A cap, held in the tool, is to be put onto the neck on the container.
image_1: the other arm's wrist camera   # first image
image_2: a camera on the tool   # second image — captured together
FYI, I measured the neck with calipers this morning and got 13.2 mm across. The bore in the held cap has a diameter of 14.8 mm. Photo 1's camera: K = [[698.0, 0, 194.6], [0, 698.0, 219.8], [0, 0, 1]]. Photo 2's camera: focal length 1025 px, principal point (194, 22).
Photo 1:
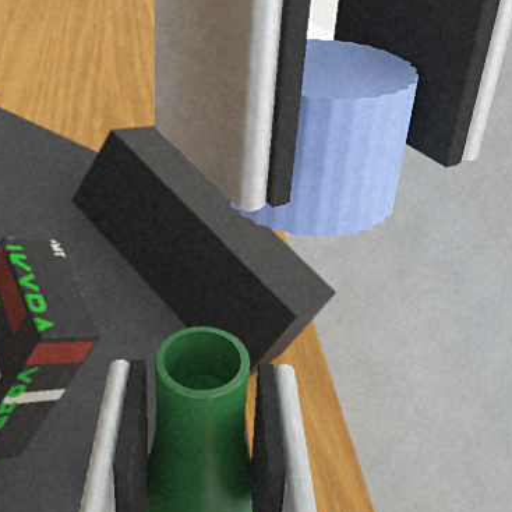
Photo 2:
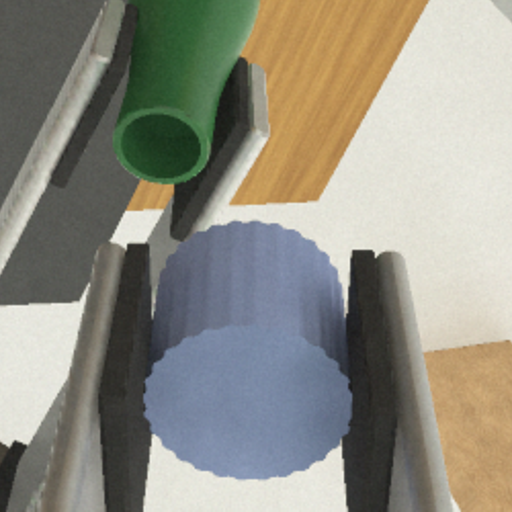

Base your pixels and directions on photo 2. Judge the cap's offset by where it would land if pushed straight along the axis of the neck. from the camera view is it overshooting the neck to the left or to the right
to the right
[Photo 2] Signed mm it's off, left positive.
-13 mm
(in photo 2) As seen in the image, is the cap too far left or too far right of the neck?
Too far right
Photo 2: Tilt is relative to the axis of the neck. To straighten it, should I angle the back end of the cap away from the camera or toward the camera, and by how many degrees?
Away from the camera, 4.9 degrees
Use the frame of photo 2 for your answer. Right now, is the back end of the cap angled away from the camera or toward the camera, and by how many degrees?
Toward the camera, 4.9 degrees
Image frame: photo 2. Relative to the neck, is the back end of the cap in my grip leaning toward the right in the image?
Yes
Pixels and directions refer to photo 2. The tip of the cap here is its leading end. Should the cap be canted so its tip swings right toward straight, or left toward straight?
Right
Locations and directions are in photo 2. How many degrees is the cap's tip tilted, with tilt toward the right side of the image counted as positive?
-2.3°
